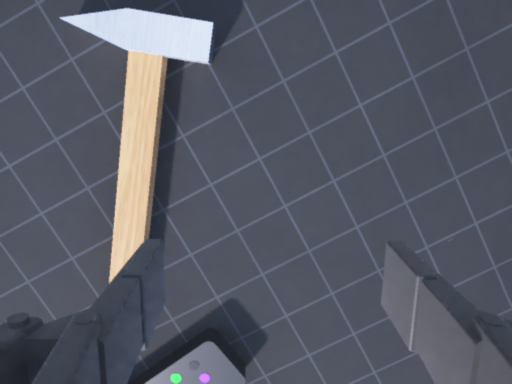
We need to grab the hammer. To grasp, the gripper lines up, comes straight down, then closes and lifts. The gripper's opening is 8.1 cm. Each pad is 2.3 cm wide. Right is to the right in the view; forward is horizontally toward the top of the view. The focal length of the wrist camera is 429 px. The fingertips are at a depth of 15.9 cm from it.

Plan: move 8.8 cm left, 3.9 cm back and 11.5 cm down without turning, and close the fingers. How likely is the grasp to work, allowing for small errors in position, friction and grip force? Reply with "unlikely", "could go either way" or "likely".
could go either way

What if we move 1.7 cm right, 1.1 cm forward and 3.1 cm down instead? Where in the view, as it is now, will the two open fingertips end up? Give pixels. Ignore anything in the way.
(216, 217) and (402, 219)

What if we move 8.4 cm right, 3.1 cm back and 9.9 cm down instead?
(336, 251) and (466, 252)

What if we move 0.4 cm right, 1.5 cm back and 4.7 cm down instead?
(192, 260) and (359, 261)

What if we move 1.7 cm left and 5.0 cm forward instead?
(108, 135) and (345, 138)

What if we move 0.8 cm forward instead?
(163, 251) and (384, 253)

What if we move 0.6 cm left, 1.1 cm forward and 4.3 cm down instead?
(167, 211) and (343, 213)
